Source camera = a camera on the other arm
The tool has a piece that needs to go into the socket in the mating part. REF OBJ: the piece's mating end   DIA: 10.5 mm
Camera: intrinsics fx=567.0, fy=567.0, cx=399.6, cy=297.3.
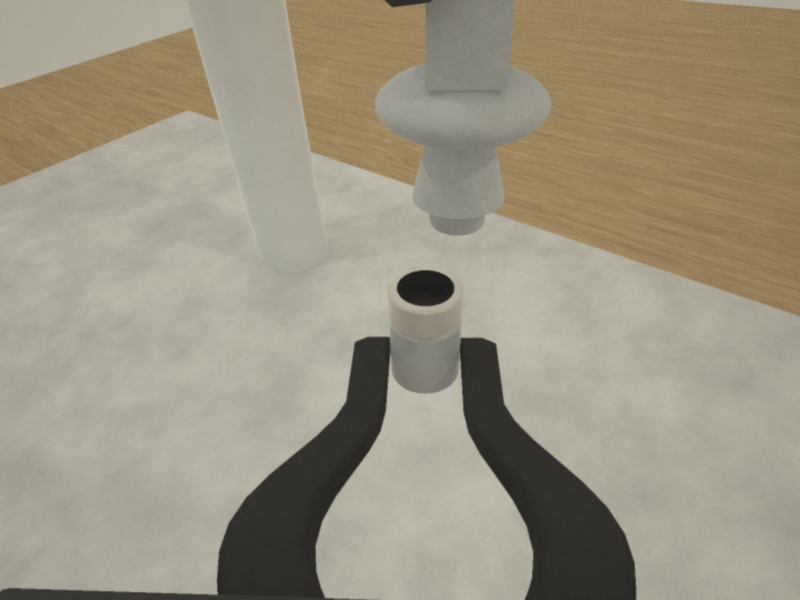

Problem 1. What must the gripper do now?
Swing the piece's rear end 2.4 deg closer to the camera, pivoting on its leading end. Shift the piece 6 mm left and 7 mm closer to the camera. Then slide it straight in.
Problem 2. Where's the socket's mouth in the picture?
(425, 287)
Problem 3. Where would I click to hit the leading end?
(456, 221)
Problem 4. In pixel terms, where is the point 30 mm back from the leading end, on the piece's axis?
(463, 55)
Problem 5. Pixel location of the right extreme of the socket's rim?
(454, 288)
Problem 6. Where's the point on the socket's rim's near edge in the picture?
(424, 306)
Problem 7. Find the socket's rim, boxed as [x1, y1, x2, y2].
[396, 270, 454, 306]
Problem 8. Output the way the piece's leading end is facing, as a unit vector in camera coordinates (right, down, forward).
[0.02, 0.79, 0.61]
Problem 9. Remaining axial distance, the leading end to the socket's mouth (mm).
11 mm
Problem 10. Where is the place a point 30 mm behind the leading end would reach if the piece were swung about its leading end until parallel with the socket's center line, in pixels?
(464, 57)
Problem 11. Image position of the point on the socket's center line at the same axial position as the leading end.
(425, 241)
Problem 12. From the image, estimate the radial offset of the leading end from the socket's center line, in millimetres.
9 mm
